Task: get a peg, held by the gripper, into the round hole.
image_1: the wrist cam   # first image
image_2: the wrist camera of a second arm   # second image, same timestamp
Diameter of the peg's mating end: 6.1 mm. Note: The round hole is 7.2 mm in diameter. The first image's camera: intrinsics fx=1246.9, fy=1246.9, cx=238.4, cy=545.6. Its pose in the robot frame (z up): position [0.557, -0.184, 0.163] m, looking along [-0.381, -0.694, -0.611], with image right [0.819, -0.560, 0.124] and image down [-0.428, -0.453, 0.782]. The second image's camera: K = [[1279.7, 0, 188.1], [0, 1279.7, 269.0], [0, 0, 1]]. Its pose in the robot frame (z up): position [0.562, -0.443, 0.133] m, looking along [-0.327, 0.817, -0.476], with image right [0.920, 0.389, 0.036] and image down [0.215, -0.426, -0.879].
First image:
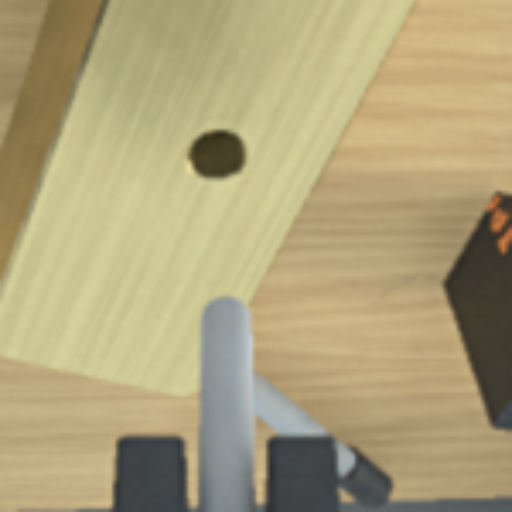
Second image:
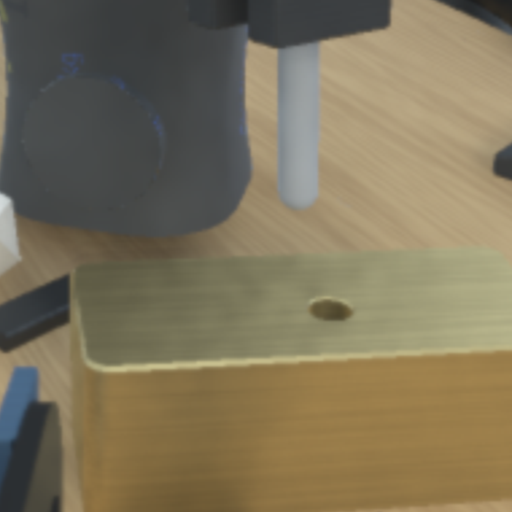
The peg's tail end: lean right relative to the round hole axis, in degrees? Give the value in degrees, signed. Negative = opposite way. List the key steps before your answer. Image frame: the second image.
Tip at [298, 208]
20 mm back along its center line: [298, 80]
If it were straight, that would be at [308, 84]
The difference has a component of 11.1 px left
At about 6.9 px/mm, that's 11.1 / 6.9 = 1.6 mm
Its tail end leans asin(1.6 / 20) = 5° that way, so its tip points right
=> -5

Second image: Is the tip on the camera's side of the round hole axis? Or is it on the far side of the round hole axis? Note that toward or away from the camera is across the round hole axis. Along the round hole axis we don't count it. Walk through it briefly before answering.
The second image: tip at [298, 208], round hole at [330, 308]
The first image: tip at [225, 304], round hole at [217, 156]
Let g be the gap along the axis, d the offset away from the second image's camera, and s the offset to the right in the second image
s ≈ -6.4 mm
In the second image it looks 14.6 mm out along the axis: 0.87 g + 0.5 d + 0.01 s = 14.6
In the first image it looks 16.8 mm out along the axis: 0.57 g - 0.62 d - 0.54 s = 16.8
Solving: g = 19.1 mm, d = -3.9 mm
=> camera's side

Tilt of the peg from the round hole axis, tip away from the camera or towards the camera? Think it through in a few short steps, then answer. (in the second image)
Tip at [298, 208]
20 mm back along its center line: [298, 80]
If it were straight, that would be at [308, 84]
The difference has a component of 3.9 px away from the camera
At about 2.36 px/mm, that's 3.9 / 2.36 = 1.7 mm
Its tail end leans asin(1.7 / 20) = 5° that way, so its tip points towards the camera
=> towards
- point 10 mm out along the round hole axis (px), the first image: [226, 206]
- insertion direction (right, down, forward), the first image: [-0.12, -0.78, 0.61]
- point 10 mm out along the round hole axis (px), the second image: [335, 254]
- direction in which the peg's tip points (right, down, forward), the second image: [0.03, 0.92, 0.39]
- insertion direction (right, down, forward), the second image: [-0.04, 0.88, 0.48]
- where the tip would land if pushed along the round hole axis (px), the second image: [288, 316]
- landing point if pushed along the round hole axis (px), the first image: [208, 206]

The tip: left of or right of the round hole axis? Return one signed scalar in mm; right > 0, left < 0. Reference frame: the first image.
-2.3

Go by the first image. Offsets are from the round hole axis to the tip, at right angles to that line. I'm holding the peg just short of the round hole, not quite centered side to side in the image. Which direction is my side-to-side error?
Leftward.

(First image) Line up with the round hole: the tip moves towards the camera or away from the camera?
towards

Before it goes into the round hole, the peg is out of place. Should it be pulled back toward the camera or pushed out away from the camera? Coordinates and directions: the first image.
Pulled back
